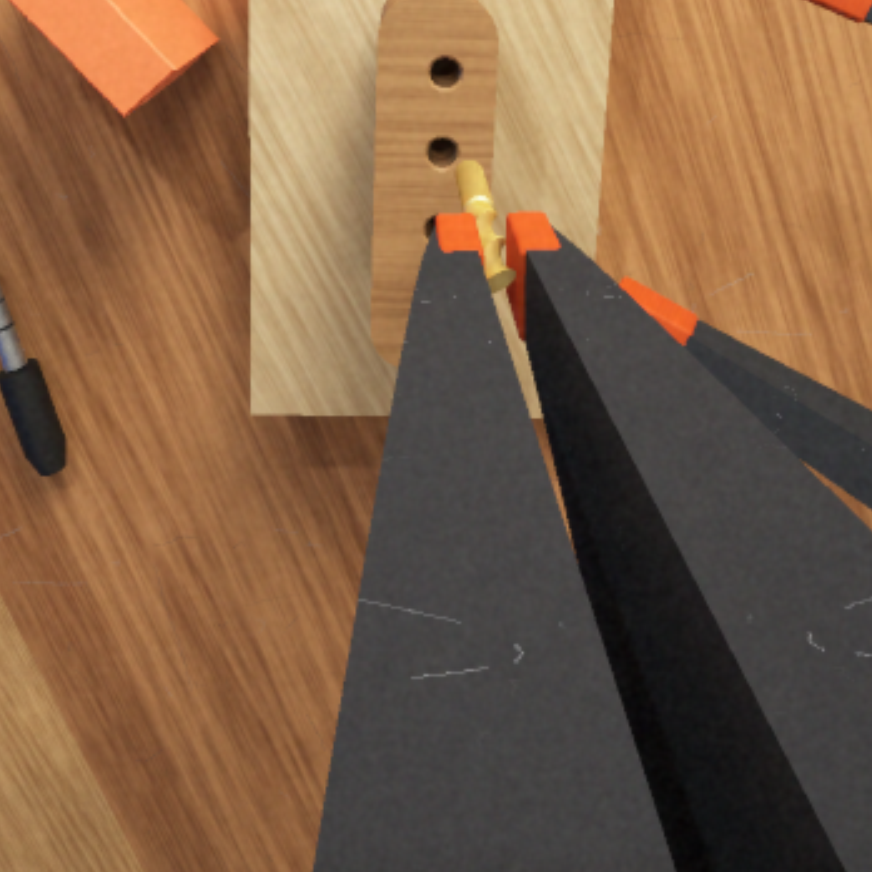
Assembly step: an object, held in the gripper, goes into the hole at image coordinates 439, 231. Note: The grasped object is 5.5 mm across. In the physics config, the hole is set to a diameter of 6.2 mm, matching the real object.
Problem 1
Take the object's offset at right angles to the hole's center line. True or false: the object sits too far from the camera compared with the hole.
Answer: False
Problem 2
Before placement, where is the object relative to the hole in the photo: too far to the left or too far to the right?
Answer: It's too far to the right.
